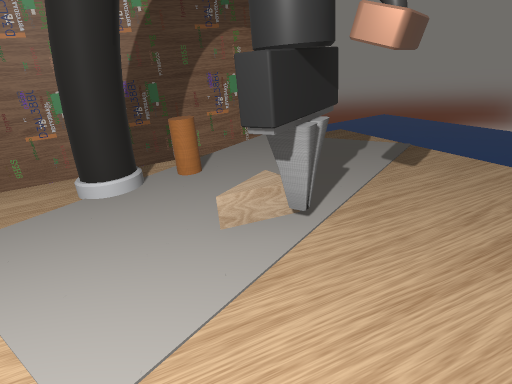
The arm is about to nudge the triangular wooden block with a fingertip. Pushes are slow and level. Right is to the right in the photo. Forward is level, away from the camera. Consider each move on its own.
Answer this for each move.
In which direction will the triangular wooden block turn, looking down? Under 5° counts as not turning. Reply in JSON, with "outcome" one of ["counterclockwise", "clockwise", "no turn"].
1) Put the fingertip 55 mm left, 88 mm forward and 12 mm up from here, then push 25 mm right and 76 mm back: {"outcome": "clockwise"}
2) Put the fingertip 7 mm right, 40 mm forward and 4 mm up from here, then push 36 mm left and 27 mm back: {"outcome": "clockwise"}
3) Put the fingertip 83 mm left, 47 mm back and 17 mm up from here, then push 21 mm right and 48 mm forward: {"outcome": "clockwise"}
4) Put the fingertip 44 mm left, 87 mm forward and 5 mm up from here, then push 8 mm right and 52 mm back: {"outcome": "clockwise"}
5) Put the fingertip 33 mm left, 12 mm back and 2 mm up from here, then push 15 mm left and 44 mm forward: {"outcome": "clockwise"}
